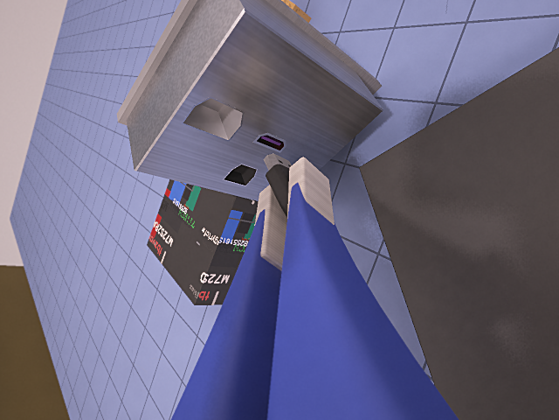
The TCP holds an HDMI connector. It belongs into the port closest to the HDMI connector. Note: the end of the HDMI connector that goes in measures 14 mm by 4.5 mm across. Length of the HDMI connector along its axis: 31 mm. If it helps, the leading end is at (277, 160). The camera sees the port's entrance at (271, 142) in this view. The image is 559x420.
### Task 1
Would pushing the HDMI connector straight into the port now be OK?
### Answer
Not yet. Swing the HDMI connector's tail end 3° left, pivoting on its leading end. Turn it 4° counterclockwise, as seen from its tail end. Shift the HDMI connector 1 mm right and 1 mm away from the camera. Then slide it straight in.
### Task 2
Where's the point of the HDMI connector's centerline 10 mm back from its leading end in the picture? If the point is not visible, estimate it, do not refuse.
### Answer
(287, 177)
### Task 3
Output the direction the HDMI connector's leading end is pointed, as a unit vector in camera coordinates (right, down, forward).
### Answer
[-0.36, -0.75, 0.55]
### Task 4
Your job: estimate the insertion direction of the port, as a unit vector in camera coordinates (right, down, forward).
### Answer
[-0.32, -0.79, 0.52]
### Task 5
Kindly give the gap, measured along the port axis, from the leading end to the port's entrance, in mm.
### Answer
11 mm
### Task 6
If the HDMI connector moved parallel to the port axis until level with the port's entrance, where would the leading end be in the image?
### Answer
(269, 142)
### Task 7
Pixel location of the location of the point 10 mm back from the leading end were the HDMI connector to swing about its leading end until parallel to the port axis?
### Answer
(286, 178)
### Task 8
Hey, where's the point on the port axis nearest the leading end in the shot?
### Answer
(280, 160)
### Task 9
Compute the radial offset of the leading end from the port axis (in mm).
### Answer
1 mm
